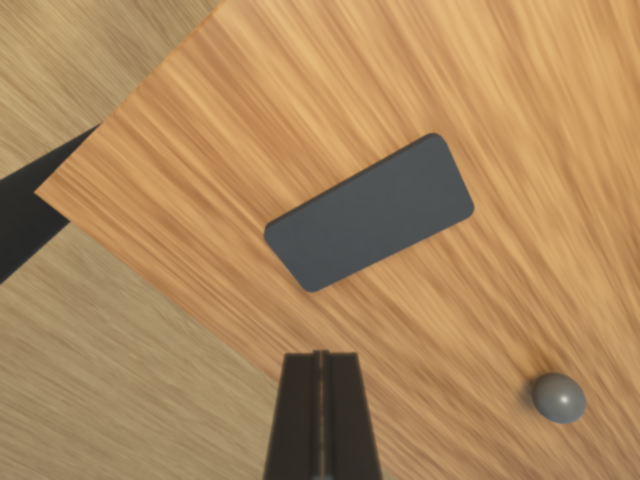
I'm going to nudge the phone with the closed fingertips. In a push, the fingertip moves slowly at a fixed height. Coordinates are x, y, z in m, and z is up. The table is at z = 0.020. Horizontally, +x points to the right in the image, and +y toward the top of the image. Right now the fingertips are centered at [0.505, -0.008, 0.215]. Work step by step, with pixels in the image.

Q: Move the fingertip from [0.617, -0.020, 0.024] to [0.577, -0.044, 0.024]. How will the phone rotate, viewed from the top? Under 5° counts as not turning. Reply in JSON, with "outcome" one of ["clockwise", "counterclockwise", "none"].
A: Center of mass: [366, 220]
Path: [485, 155] to [421, 189]
Looking along the push, its line passes 0.002 m right of the center of mass.
That leaves almost no lever to turn it.
Answer: {"outcome": "none"}
